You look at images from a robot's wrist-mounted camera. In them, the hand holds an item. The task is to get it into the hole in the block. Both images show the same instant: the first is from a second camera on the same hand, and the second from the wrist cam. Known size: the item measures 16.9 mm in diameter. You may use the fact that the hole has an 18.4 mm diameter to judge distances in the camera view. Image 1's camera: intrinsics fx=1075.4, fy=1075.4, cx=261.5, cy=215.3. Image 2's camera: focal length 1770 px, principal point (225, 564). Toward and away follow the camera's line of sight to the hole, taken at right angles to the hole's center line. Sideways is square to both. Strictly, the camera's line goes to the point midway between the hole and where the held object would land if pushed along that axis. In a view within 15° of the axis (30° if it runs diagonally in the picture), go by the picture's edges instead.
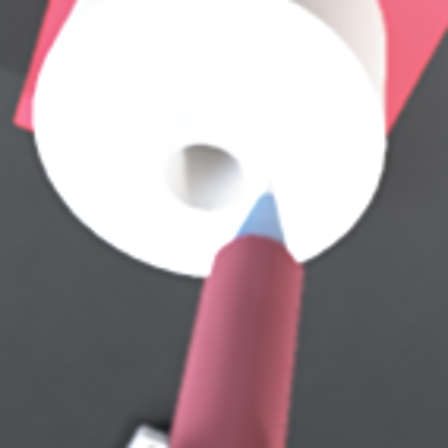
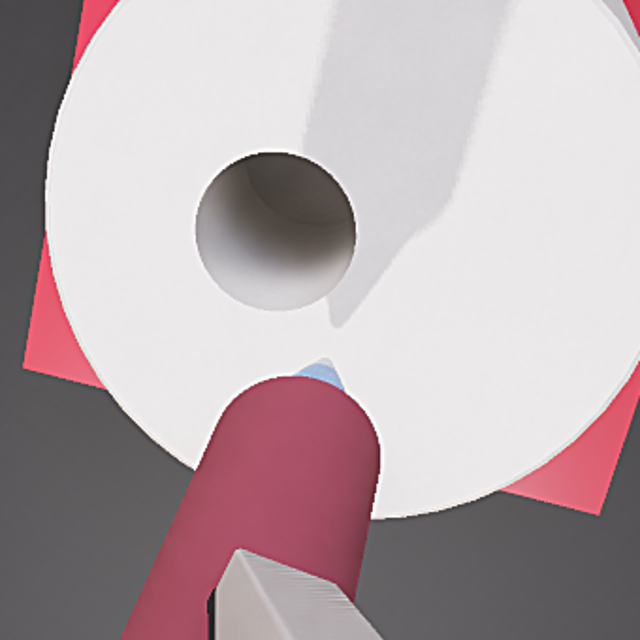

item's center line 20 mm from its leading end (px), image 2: (305, 427)
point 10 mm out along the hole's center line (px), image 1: (197, 207)
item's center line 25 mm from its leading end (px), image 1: (257, 259)
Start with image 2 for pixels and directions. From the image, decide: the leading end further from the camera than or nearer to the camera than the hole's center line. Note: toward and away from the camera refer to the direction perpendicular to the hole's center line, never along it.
further
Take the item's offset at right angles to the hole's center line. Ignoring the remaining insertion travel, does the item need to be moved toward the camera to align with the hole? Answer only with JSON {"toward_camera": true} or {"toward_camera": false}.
{"toward_camera": true}
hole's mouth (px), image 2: (275, 233)
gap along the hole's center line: 5.5 mm
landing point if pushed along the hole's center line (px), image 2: (330, 349)
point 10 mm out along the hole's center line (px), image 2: (263, 256)
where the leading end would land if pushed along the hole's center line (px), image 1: (272, 165)
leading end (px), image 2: (325, 364)
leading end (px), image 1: (270, 181)
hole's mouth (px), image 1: (204, 178)
